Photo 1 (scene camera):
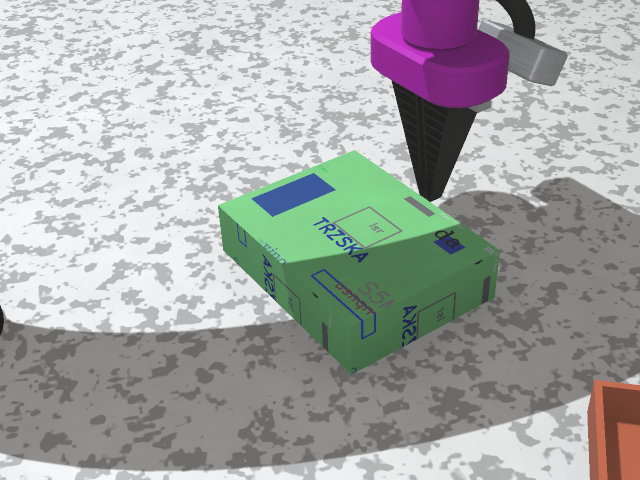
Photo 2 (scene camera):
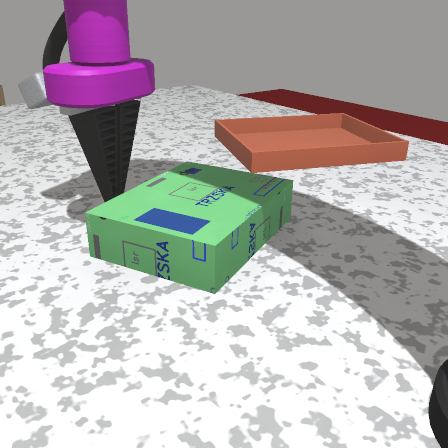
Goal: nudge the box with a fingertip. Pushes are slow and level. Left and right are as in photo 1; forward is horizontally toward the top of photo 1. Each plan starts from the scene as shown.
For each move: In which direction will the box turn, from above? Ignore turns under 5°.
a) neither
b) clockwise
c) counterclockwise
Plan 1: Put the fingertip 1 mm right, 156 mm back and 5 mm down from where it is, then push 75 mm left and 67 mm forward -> b
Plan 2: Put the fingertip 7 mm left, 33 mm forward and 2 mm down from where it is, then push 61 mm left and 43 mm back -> c
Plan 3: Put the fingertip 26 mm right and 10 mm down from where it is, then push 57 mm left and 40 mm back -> a
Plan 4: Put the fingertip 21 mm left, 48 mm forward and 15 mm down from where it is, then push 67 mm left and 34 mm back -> c
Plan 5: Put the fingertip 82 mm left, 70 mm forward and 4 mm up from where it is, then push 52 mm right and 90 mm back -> b
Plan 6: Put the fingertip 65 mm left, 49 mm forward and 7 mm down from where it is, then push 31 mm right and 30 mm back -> b
